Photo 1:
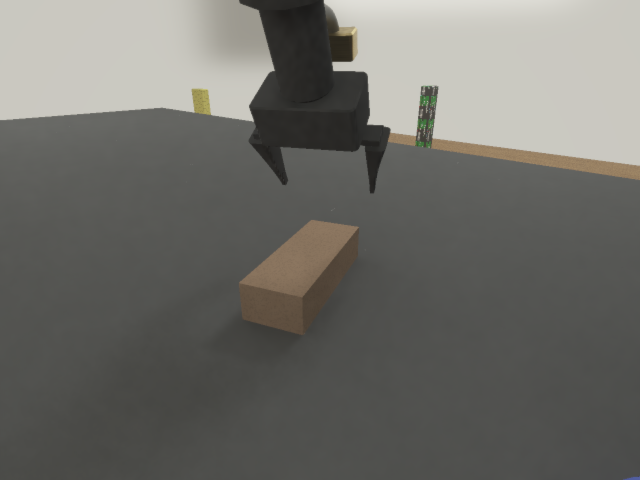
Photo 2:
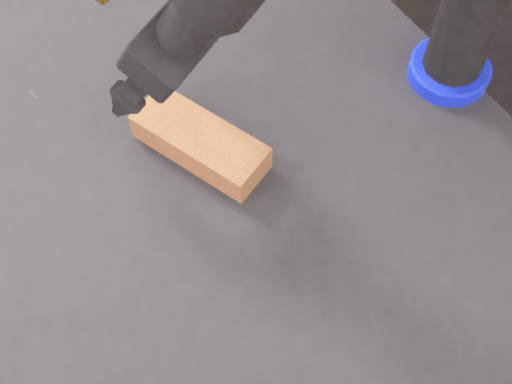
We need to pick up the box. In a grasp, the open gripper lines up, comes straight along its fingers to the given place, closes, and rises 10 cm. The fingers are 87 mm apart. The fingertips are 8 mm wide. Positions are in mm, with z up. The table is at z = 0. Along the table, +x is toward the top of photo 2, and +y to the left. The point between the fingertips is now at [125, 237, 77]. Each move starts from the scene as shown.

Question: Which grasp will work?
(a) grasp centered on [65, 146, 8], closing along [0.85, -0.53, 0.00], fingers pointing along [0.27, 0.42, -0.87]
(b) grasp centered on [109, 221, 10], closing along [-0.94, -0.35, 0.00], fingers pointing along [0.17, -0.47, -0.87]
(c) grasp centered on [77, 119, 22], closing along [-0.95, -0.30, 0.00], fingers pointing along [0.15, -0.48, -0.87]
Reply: (a)
